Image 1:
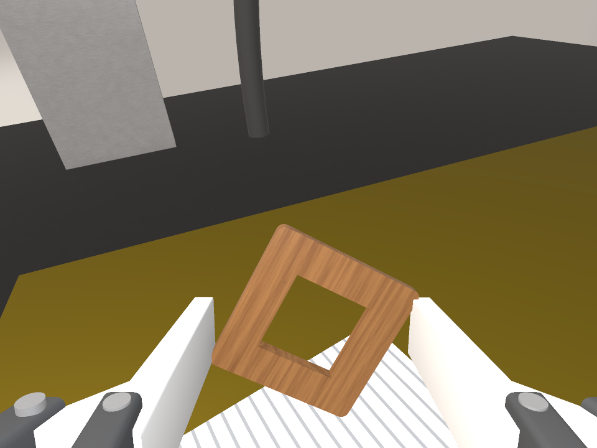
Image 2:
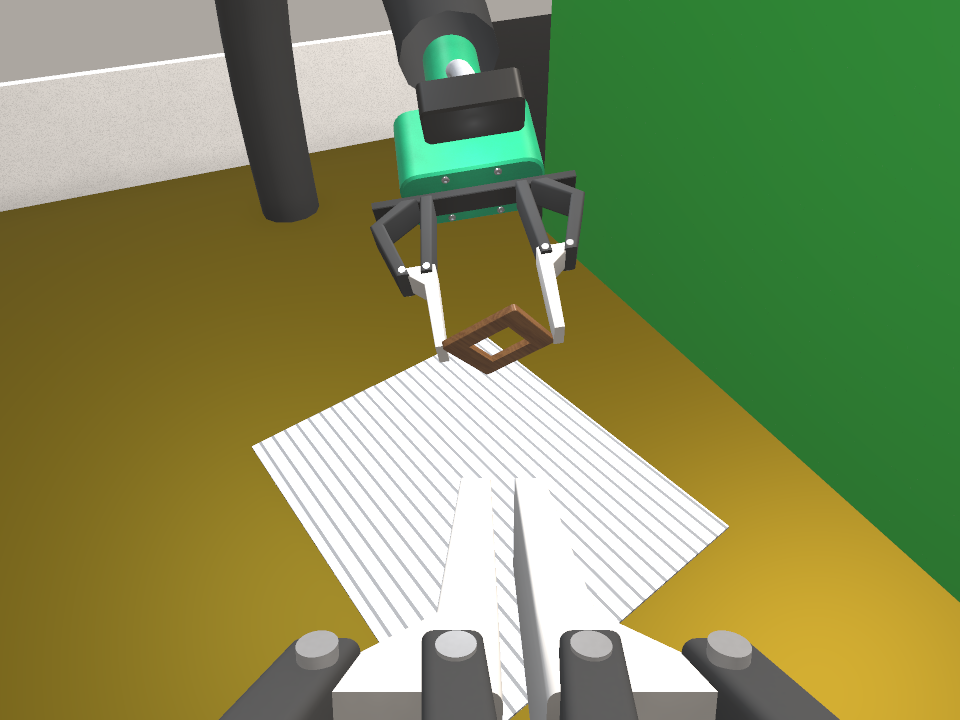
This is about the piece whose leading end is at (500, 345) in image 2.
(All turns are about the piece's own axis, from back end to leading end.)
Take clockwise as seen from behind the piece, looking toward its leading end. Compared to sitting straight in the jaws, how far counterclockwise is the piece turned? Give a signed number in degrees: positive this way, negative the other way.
-28
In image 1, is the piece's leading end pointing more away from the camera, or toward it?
Away
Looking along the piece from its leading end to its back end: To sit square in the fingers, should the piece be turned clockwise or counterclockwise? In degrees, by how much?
Clockwise, 28°
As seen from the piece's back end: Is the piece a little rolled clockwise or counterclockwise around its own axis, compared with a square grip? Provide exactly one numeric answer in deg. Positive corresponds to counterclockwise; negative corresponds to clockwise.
-28
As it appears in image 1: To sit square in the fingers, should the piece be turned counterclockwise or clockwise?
Counterclockwise
